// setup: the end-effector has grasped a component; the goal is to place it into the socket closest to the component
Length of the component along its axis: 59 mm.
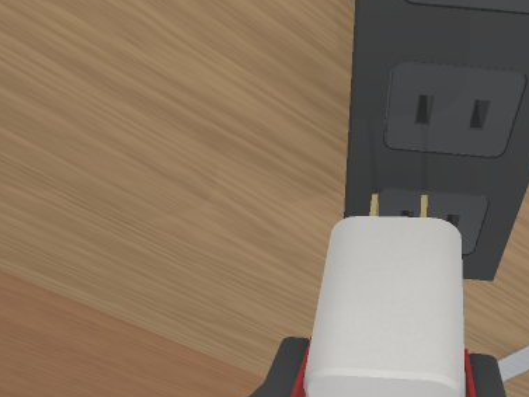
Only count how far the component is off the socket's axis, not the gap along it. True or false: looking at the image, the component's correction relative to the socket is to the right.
True
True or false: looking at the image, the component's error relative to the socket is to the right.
False
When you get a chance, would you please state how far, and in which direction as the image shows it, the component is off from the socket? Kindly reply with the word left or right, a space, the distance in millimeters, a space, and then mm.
left 7.6 mm
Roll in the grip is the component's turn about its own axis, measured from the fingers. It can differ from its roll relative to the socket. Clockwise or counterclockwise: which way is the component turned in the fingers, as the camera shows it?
counterclockwise
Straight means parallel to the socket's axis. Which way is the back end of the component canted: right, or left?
It's canted left.
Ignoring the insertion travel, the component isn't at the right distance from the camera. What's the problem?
It's too close to the camera.
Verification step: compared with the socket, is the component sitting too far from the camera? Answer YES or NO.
NO
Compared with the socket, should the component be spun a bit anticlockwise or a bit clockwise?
clockwise
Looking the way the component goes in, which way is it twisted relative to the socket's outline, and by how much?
Counterclockwise, 7°
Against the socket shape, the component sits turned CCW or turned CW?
CCW
